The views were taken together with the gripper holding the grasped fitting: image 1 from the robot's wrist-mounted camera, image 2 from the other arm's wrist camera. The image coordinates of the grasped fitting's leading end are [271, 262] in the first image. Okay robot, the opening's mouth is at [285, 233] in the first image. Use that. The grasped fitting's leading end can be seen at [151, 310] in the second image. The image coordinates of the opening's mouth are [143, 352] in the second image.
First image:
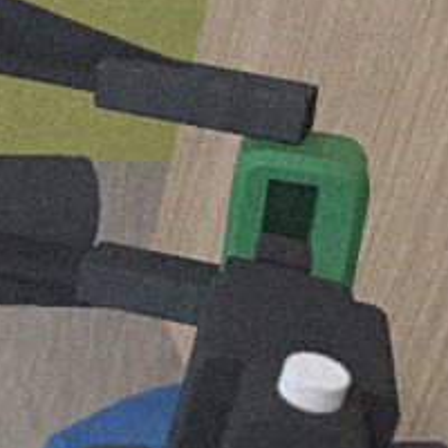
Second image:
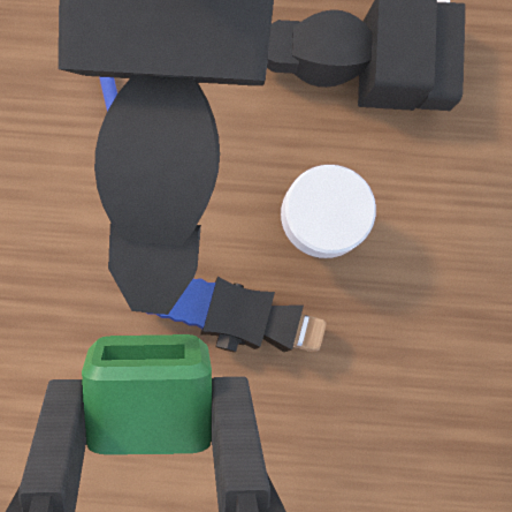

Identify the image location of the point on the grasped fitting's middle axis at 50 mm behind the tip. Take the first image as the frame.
[264, 433]

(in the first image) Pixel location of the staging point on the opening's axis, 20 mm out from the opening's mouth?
[282, 276]

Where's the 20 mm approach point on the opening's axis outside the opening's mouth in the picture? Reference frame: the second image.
[140, 260]

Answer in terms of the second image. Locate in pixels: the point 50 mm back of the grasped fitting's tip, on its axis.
[167, 48]

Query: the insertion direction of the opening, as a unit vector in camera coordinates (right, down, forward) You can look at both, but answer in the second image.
[0.03, 0.94, 0.33]

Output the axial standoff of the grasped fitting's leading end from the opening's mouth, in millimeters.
9.8 mm

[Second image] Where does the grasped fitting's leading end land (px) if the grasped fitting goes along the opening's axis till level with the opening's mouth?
[152, 354]

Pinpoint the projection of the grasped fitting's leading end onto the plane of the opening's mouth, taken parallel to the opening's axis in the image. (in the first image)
[273, 242]

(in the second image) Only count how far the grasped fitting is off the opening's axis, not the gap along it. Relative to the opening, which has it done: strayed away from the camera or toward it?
toward

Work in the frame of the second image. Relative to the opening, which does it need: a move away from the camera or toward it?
away

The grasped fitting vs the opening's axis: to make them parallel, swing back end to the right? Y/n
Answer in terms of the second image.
no

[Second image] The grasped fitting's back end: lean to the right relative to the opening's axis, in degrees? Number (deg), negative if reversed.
5

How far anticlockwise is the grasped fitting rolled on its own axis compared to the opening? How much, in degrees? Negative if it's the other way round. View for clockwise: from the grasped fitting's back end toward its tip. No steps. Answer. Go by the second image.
-7

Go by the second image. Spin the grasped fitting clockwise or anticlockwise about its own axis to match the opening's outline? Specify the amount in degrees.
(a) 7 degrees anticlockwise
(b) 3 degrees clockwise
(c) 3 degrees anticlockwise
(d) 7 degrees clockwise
a

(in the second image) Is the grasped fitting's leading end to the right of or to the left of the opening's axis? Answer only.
right

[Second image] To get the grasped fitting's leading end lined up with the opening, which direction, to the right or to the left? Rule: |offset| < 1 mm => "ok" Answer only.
left

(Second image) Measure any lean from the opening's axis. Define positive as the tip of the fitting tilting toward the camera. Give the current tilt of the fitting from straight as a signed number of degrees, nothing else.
2

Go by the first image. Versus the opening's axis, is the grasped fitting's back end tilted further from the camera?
yes

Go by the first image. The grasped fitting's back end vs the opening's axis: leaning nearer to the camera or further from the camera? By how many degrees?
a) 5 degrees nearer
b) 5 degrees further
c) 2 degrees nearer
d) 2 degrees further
b

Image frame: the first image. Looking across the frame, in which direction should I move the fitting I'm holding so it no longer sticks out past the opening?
To the right.

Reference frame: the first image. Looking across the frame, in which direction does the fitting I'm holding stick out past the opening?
To the left.
